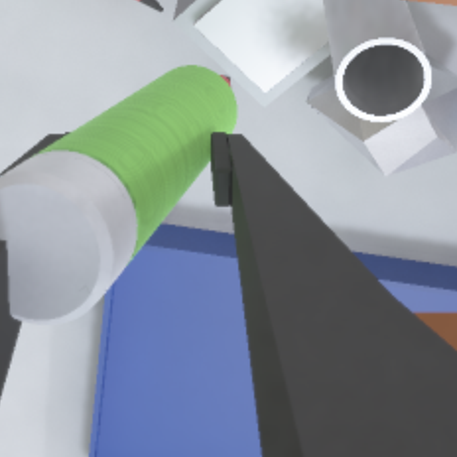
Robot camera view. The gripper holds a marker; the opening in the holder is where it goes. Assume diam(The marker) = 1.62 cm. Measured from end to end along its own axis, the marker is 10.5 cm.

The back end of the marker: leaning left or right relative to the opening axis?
left
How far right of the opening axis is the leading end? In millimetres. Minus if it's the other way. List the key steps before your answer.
Leading end at (226, 79), opening at (383, 80)
Gap along the axis ≈ 1.9 mm
Pushed straight in, it lands at (227, 75)
Its miss has a component of 155.3 px left
Scale that way ≈ 4.73 px/mm
Offset = 155.3 / 4.73 = 32.8 mm
Final answer: -32.8
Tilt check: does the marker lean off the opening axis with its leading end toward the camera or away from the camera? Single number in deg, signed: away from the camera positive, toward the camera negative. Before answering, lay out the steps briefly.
Leading end at (226, 79)
50 mm back along its center line: (168, 131)
If it were straight, that would be at (215, 220)
The difference has a component of 82.7 px toward the camera
At about 5.23 px/mm, that's 82.7 / 5.23 = 15.8 mm
Its back end leans asin(15.8 / 50) = 18° that way, so its leading end points away from the camera
Final answer: 18
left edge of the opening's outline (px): (342, 84)
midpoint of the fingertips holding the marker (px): (145, 147)
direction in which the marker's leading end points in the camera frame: [0.24, -0.18, 0.95]
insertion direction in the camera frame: [0.09, -0.47, 0.88]
